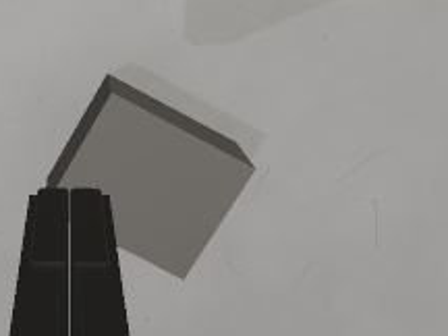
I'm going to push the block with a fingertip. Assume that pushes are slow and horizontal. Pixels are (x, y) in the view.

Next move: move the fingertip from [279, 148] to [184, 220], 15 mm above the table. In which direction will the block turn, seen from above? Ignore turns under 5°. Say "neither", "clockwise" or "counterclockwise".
clockwise
